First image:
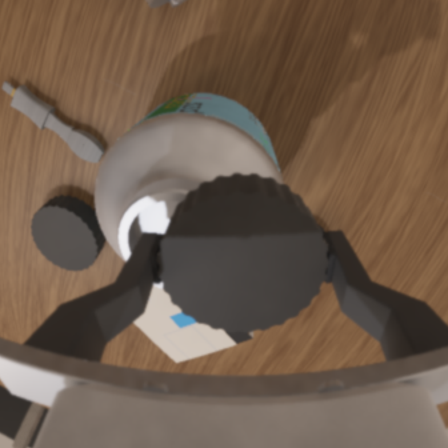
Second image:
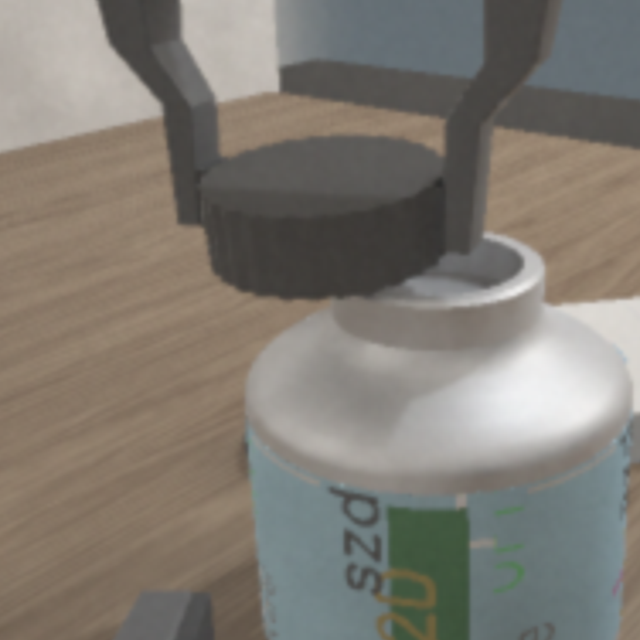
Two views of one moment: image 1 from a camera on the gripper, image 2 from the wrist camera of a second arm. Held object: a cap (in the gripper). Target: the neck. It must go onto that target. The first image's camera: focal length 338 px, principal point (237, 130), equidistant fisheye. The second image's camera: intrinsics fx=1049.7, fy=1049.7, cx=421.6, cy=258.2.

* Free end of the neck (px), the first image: (177, 247)
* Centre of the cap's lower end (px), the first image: (241, 243)
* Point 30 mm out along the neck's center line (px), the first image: (163, 299)
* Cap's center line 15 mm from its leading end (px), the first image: (243, 265)
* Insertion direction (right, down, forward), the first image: [0.00, -0.25, 0.97]
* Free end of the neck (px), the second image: (436, 261)
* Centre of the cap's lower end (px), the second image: (330, 247)
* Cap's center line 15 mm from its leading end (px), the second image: (324, 187)
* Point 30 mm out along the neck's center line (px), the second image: (434, 134)
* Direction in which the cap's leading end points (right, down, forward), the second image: [0.06, 0.91, 0.41]
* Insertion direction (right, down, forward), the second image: [0.02, 0.94, 0.35]
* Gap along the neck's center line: 2 mm
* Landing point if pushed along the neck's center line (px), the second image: (331, 256)
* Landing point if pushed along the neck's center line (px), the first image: (241, 240)
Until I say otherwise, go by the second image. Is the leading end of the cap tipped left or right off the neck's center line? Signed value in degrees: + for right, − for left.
3
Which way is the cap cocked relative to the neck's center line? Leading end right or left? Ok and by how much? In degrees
Right, 3°
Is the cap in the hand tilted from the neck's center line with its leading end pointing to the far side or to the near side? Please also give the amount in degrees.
Far side, 4°
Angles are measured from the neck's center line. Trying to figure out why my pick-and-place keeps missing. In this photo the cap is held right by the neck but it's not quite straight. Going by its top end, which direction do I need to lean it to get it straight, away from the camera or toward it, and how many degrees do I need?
Away from the camera, 4°
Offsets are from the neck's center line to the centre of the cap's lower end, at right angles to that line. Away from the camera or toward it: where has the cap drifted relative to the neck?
Away from it
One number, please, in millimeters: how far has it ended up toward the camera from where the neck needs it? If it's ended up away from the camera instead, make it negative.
-6 mm
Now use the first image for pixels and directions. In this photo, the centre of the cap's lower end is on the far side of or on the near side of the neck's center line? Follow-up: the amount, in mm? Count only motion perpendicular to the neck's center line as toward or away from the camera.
Near side, 8 mm
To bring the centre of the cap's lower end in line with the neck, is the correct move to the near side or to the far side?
Far side
